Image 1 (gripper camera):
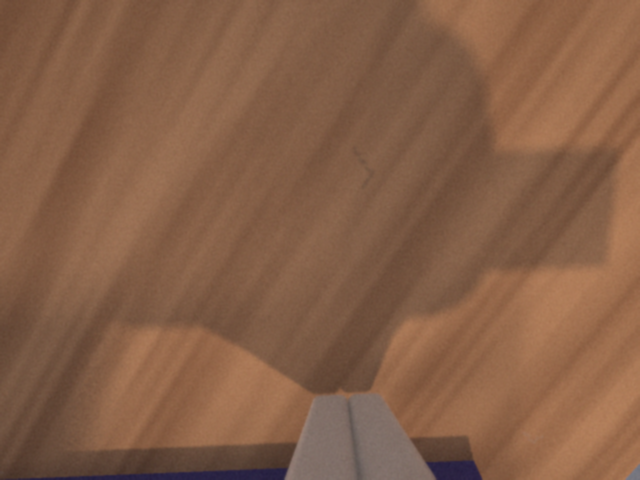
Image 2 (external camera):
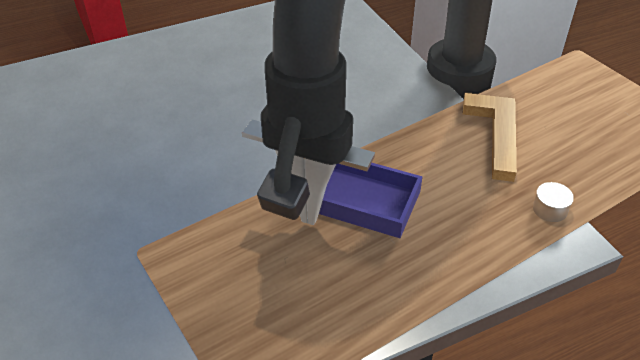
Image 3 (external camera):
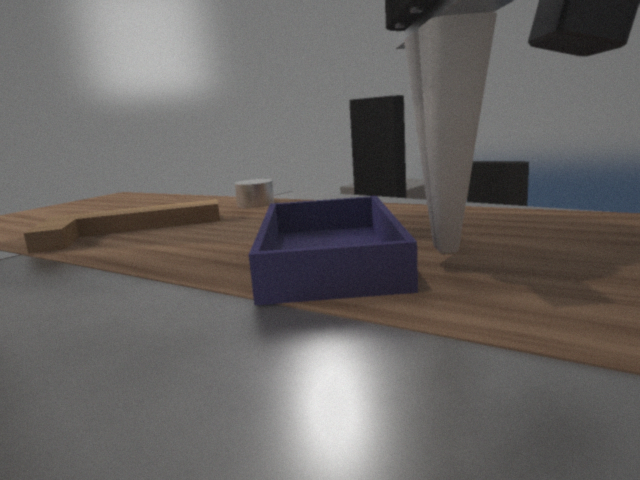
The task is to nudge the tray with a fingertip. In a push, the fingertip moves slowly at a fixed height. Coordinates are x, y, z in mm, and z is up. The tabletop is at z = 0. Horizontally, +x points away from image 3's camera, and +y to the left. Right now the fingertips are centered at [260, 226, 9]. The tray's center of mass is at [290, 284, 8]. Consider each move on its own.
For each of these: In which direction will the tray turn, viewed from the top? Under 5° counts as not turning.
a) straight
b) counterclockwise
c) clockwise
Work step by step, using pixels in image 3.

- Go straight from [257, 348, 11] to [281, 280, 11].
Center of mass: [329, 245]
Path: [200, 265] to [335, 242]
Looking along the push, its line passes 9 mm right of the center of mass.
Pushing on the right turns it counterclockwise.
Answer: b

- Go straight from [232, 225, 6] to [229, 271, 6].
Center of mass: [329, 245]
Path: [465, 275] to [361, 284]
Looking along the push, its line passes 61 mm left of the center of mass.
Pushing on the left turns it clockwise.
Answer: c

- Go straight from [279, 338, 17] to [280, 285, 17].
Center of mass: [329, 245]
Path: [228, 241] to [326, 233]
Looking along the push, its line passes 10 mm right of the center of mass.
Pushing on the right turns it counterclockwise.
Answer: b

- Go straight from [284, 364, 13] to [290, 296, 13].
Center of mass: [329, 245]
Path: [183, 249] to [308, 238]
Looking along the push, its line passes 1 mm left of the center of mass.
That leaves almost no lever to turn it.
Answer: a

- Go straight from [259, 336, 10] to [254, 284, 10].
Center of mass: [329, 245]
Path: [226, 265] to [329, 260]
Looking along the push, its line passes 35 mm right of the center of mass.
Pushing on the right turns it counterclockwise.
Answer: b

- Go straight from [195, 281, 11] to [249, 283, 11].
Center of mass: [329, 245]
Path: [341, 304] to [333, 261]
Looking along the push, its line passes 1 mm right of the center of mass.
That leaves almost no lever to turn it.
Answer: a

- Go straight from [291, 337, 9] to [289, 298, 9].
Center of mass: [329, 245]
Path: [236, 249] to [304, 245]
Looking along the push, its line passes 1 mm right of the center of mass.
That leaves almost no lever to turn it.
Answer: a

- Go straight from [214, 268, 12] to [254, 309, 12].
Center of mass: [329, 245]
Path: [372, 282] to [279, 260]
Looking along the push, its line passes 43 mm left of the center of mass.
Pushing on the left turns it clockwise.
Answer: c
